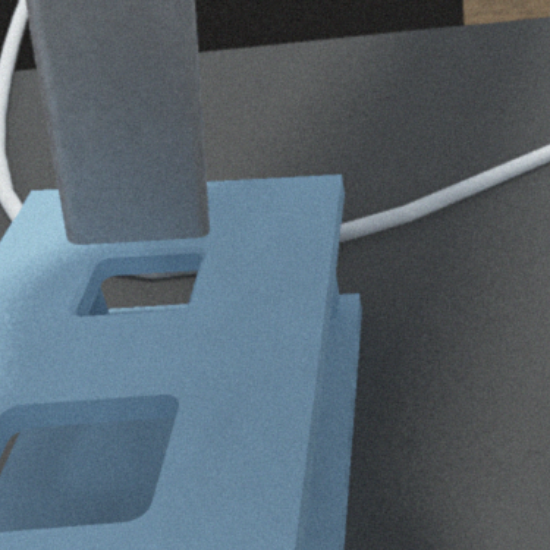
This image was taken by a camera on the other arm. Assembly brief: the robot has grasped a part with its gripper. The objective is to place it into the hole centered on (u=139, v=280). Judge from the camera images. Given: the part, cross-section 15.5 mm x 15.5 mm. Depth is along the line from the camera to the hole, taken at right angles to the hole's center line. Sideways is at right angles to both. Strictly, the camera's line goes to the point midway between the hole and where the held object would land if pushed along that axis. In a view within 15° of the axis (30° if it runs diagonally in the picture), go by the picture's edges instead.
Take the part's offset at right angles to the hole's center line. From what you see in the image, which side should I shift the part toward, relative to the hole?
The left
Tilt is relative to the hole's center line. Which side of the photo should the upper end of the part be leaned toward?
The left.
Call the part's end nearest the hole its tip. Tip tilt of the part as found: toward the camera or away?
As found, the tip is tilted 5° away from the camera.
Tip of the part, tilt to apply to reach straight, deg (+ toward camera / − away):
5°
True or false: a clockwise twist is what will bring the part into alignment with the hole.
True
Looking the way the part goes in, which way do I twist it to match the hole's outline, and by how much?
Clockwise, 14°
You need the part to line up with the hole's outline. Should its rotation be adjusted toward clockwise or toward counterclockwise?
It should be adjusted toward clockwise.
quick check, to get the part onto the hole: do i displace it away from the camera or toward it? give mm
away from the camera, 23.4 mm
